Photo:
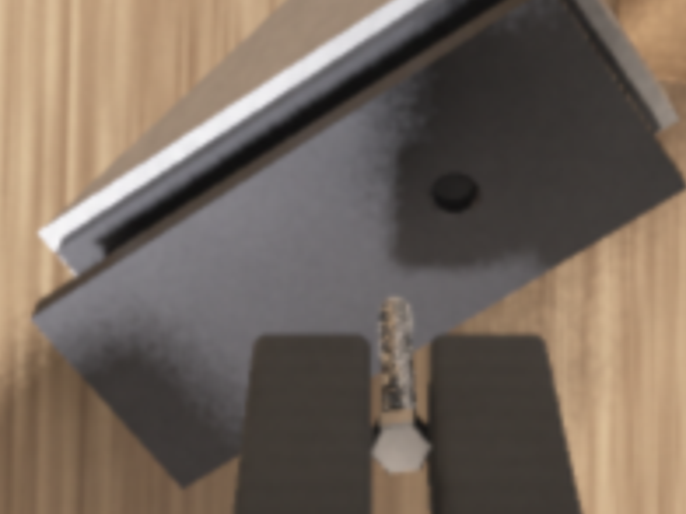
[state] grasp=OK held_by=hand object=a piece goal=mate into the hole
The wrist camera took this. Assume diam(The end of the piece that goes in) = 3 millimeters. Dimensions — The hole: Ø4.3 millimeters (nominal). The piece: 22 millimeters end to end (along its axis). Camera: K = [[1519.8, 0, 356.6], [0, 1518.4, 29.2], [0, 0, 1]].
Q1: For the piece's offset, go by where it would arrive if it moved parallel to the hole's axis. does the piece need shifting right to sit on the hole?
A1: yes
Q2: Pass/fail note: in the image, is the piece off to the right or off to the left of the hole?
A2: Off to the left
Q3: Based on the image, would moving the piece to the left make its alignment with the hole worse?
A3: Yes
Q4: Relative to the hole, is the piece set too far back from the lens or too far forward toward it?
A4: Too far back from the lens, 5.7 mm.
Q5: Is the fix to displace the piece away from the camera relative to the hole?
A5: No
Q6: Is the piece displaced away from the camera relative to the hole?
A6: Yes
